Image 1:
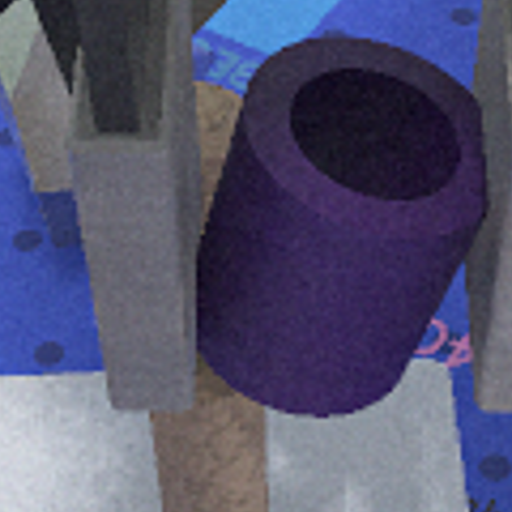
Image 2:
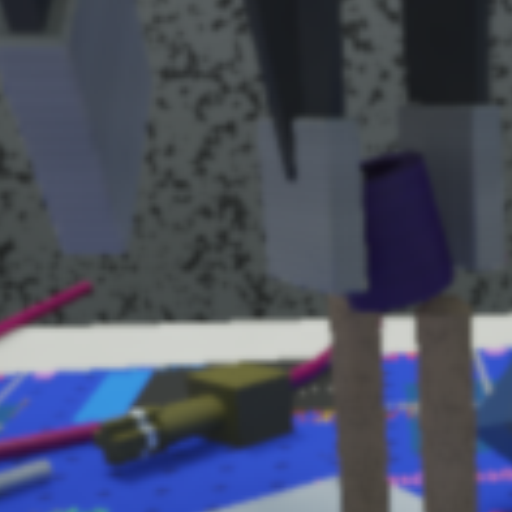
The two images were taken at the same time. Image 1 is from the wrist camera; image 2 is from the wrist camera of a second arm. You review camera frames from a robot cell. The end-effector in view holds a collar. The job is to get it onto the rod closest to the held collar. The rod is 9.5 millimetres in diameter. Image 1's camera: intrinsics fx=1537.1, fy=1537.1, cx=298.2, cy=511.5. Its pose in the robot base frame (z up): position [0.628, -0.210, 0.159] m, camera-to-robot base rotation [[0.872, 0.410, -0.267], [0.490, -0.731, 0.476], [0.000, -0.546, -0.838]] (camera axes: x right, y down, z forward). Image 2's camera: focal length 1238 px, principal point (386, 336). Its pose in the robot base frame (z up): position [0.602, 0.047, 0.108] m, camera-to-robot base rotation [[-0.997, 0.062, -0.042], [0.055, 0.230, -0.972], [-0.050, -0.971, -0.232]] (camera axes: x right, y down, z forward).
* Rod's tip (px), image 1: (201, 339)
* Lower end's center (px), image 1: (298, 322)
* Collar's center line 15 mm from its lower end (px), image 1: (354, 185)
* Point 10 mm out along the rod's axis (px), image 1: (194, 249)
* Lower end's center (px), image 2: (402, 290)
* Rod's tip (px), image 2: (442, 297)
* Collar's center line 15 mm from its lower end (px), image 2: (376, 201)
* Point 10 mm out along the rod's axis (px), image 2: (439, 236)
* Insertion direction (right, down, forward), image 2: [0.05, 0.97, 0.23]
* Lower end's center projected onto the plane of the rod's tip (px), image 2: (402, 304)
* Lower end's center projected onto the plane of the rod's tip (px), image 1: (298, 342)

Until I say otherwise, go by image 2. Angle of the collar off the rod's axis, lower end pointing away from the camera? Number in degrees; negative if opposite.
7

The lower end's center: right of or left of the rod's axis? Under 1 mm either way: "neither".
Left

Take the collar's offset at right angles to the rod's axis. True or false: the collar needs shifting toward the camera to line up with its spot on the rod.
False

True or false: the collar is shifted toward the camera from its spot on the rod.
True

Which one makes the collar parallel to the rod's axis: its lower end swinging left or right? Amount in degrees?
Left, 13°

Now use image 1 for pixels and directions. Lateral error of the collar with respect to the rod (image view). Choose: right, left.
Right

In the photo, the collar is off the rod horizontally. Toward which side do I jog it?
The left side

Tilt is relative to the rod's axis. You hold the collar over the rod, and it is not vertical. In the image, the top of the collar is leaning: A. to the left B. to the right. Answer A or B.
B

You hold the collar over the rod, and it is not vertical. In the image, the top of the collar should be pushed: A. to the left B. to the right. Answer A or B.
A
